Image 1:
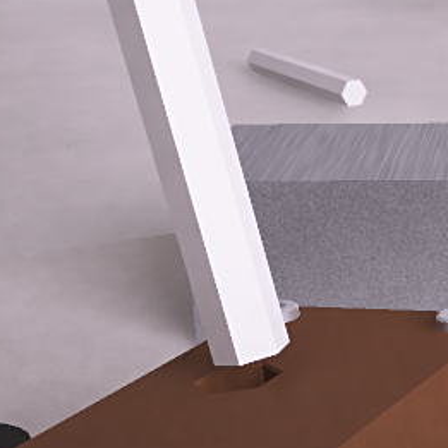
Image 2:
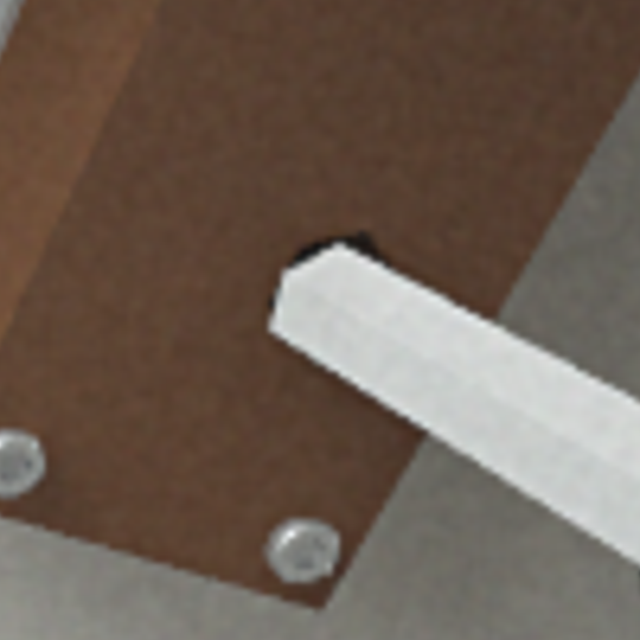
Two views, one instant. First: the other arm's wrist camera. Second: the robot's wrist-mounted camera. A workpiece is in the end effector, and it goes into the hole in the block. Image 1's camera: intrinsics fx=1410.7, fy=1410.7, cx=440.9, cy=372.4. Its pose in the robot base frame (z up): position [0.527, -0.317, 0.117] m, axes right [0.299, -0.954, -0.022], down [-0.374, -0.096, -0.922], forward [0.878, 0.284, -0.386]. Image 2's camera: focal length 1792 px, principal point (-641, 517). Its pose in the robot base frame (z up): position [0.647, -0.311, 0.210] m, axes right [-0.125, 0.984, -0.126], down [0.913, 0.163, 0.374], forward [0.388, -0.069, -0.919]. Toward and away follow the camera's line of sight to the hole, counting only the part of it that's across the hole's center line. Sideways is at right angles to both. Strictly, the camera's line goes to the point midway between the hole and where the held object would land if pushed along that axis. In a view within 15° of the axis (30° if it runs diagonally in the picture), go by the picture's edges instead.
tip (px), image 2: (325, 300)
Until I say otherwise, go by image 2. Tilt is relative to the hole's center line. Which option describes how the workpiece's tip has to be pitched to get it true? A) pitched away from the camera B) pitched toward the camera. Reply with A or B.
A
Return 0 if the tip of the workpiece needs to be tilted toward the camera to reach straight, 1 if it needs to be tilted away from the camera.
1
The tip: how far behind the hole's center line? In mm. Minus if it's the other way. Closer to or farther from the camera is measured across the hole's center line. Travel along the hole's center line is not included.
-2.3
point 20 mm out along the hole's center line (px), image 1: (210, 228)
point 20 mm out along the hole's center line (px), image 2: (459, 367)
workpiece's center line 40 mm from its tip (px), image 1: (163, 42)
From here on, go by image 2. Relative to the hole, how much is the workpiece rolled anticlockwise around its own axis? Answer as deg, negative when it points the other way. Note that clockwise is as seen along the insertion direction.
17
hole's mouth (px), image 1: (238, 377)
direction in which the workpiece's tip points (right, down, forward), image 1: [0.23, 0.94, 0.26]
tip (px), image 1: (252, 353)
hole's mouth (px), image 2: (336, 292)
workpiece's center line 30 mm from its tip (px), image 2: (570, 442)
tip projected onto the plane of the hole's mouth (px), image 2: (307, 289)
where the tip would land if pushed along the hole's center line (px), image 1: (256, 376)
